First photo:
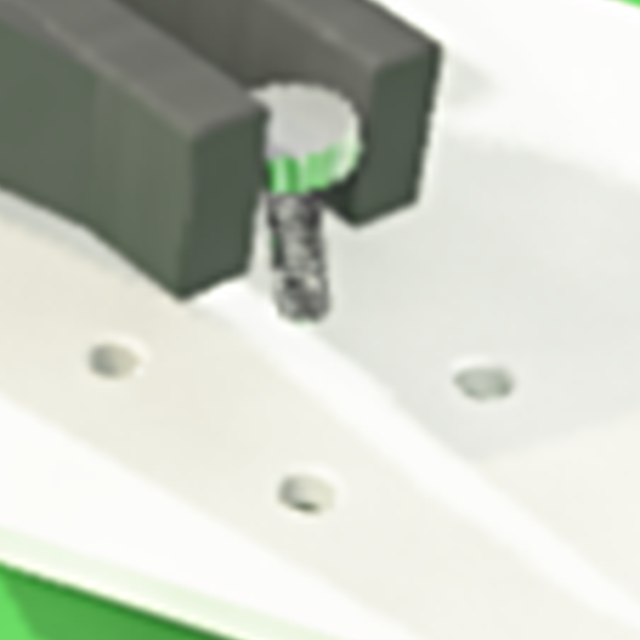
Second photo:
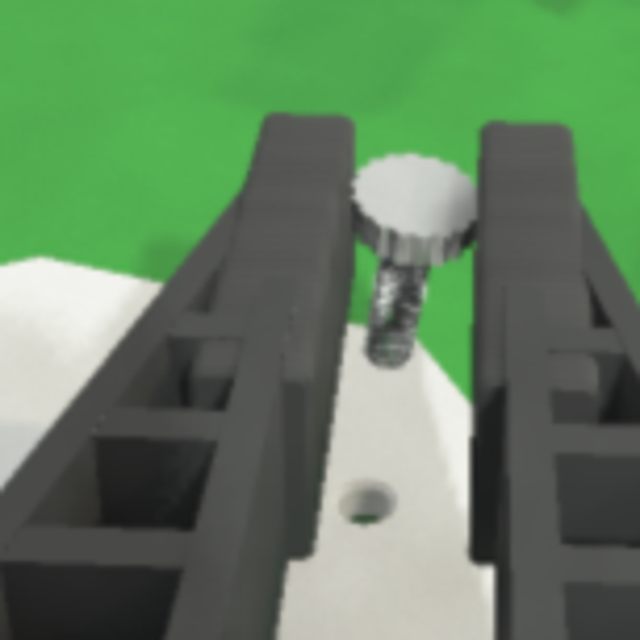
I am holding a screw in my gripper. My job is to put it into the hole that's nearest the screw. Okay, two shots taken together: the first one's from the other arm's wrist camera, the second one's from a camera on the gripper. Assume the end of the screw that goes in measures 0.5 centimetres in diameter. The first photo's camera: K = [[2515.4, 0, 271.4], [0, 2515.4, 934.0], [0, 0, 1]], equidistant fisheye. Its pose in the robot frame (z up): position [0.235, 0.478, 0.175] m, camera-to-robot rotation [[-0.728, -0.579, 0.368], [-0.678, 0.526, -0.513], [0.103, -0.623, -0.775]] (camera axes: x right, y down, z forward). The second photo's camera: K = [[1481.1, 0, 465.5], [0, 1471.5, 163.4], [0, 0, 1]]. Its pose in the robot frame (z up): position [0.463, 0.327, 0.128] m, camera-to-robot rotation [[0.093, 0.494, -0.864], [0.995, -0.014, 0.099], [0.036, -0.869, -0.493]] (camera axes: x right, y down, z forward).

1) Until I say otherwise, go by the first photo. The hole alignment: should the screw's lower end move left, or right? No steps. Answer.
right

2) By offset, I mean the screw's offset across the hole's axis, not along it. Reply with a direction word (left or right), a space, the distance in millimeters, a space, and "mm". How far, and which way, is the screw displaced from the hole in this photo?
left 2.7 mm

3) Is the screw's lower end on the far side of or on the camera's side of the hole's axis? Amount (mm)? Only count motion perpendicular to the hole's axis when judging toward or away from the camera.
camera's side, 0.5 mm

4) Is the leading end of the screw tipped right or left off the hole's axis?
right

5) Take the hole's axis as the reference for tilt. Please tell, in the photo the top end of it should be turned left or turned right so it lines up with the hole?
right
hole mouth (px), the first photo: (308, 488)
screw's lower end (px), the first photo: (304, 312)
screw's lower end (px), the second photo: (386, 353)
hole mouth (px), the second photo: (364, 501)
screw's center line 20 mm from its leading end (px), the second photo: (416, 198)
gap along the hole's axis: 21.0 mm
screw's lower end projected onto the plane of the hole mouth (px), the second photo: (384, 512)
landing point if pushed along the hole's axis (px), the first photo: (279, 487)

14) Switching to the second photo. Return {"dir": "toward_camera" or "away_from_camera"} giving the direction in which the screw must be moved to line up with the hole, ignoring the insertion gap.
{"dir": "away_from_camera"}
